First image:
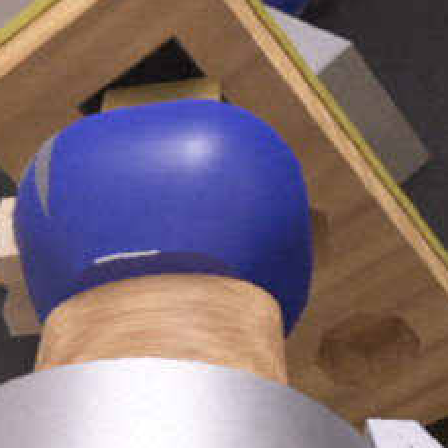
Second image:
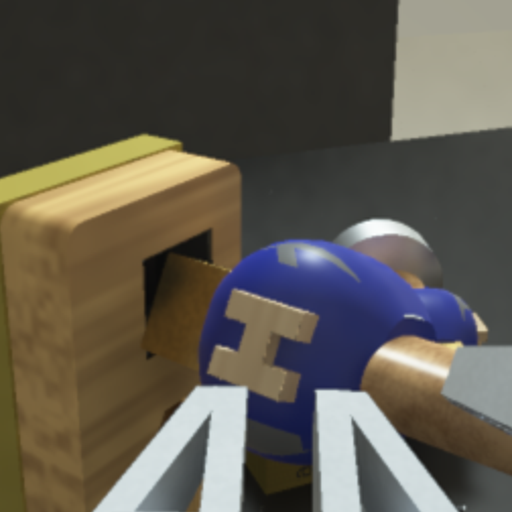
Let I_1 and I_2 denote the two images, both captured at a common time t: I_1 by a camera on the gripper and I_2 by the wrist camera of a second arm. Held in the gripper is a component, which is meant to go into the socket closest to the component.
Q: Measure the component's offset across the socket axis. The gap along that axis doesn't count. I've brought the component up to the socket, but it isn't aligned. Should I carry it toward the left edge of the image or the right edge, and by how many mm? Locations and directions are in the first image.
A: The left edge, 1.2 mm
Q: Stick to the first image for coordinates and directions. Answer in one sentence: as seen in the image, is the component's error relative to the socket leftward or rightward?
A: Its error is rightward.
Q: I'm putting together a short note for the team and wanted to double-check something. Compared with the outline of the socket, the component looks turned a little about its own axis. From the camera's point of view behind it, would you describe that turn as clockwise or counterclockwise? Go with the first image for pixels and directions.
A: Clockwise
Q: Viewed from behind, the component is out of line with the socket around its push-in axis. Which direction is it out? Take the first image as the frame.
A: Clockwise
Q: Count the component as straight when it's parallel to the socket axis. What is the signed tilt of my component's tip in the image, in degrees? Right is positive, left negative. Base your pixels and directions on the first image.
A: 2°
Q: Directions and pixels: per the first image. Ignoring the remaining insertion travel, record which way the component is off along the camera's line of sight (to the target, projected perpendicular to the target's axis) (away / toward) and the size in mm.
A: Away, 1.8 mm
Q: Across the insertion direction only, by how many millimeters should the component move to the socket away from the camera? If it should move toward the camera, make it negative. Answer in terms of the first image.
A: -1.8 mm
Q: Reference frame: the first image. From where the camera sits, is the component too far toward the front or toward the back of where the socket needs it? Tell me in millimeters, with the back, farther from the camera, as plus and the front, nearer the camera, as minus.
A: +1.8 mm
